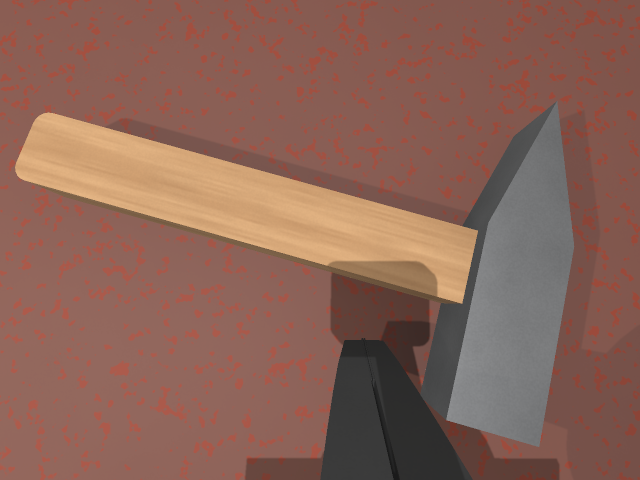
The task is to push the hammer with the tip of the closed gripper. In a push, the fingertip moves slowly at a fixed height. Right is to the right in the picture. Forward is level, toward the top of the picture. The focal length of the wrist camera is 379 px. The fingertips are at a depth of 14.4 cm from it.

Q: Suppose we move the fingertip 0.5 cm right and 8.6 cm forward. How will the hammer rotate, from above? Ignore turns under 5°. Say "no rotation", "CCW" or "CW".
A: CW

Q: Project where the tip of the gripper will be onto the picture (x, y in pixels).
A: [369, 139]

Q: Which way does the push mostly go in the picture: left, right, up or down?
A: up

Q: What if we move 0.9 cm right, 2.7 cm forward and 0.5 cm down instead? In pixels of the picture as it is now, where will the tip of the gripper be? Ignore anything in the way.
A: [381, 284]

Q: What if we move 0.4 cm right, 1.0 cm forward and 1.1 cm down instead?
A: [369, 327]
